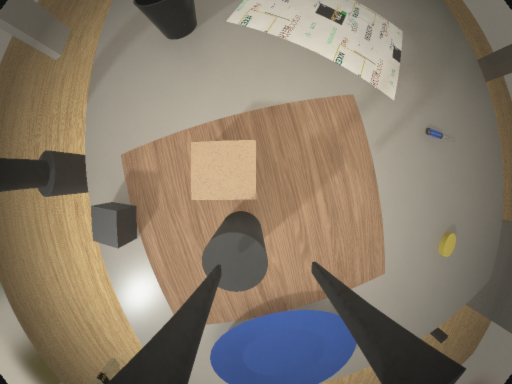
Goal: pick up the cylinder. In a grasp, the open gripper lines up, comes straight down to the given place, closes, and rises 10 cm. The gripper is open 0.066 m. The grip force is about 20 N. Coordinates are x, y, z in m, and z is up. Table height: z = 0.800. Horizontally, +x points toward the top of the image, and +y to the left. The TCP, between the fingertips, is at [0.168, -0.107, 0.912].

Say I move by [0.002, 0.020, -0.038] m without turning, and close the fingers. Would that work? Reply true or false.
true

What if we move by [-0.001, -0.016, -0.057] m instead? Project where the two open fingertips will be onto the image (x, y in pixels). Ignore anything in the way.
[246, 245] and [310, 243]

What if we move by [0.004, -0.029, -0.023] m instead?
[260, 253] and [335, 249]

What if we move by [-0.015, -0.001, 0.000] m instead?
[223, 287] and [311, 284]

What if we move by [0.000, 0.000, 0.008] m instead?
[219, 274] and [314, 271]

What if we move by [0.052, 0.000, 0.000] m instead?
[218, 198] and [315, 197]

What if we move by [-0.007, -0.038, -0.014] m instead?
[271, 270] and [346, 263]

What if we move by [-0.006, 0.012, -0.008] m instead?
[208, 271] and [293, 271]

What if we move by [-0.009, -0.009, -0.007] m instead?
[234, 275] and [318, 271]
